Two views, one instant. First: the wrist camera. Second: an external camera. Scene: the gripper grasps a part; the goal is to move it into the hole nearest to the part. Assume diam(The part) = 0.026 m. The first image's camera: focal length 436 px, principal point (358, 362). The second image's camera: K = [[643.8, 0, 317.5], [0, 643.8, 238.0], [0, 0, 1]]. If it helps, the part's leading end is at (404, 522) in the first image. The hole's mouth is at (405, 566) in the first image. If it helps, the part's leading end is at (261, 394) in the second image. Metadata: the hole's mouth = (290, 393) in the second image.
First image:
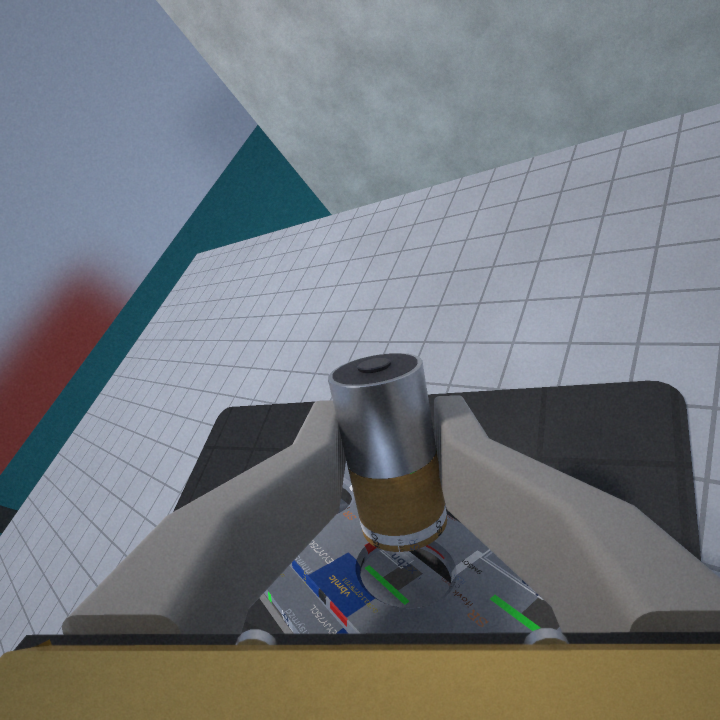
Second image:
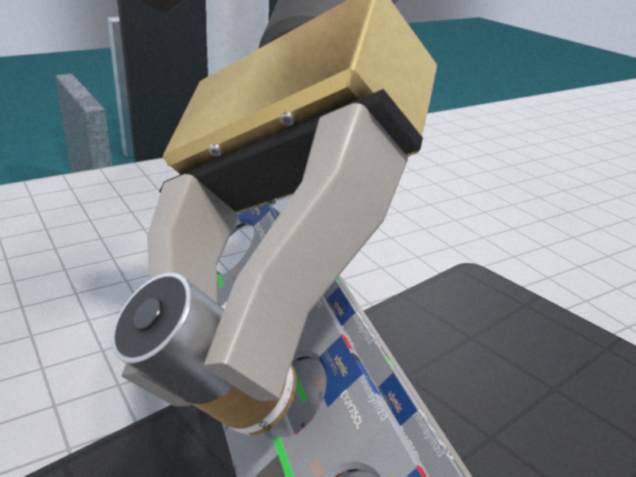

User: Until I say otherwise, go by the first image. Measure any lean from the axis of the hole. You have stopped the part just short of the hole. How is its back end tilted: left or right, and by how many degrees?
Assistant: Left, 10°
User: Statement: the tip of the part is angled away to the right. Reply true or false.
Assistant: true
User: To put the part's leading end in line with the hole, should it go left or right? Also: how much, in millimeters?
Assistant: Right, 0.6 mm
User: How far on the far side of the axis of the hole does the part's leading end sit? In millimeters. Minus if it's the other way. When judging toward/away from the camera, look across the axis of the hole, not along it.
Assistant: 5.2
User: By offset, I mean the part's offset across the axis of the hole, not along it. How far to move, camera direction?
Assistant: 5.2 mm toward the camera.
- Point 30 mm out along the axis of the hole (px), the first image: (406, 478)
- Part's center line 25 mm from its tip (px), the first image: (390, 449)
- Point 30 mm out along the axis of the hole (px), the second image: (222, 353)
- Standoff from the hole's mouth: 11.8 mm
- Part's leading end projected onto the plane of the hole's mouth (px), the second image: (287, 409)
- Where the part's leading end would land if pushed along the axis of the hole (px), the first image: (403, 554)
